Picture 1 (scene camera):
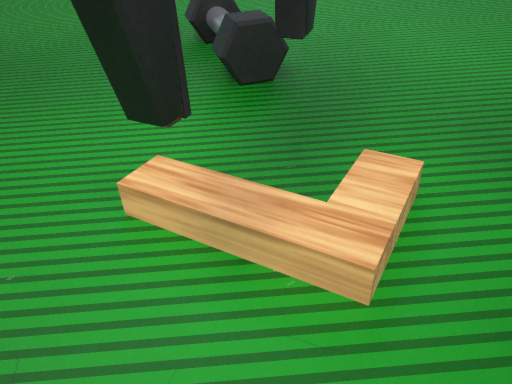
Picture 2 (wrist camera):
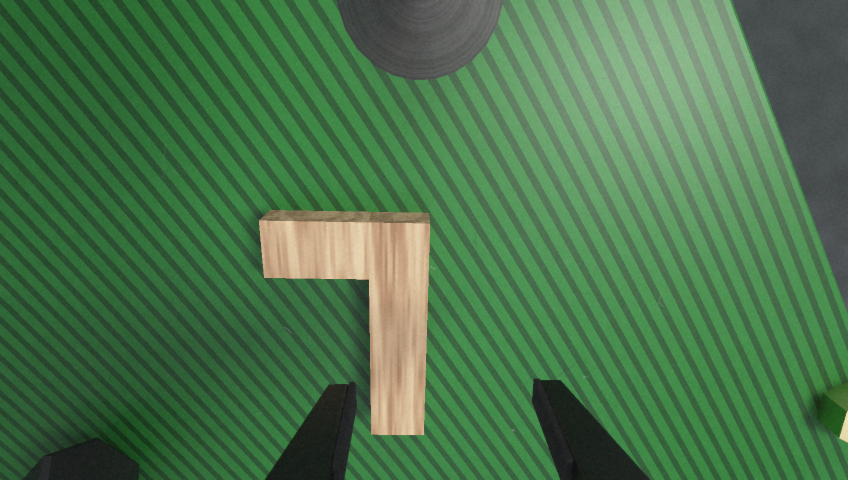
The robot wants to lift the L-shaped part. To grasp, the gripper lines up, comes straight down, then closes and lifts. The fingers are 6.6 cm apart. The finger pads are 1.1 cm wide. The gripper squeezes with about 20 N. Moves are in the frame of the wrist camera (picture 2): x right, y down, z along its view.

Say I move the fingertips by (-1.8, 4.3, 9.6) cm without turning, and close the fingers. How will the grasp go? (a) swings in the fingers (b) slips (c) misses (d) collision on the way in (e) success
e

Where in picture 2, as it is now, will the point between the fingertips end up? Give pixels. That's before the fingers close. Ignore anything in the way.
(406, 413)

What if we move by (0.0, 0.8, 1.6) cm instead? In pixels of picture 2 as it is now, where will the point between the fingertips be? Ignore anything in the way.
(443, 399)
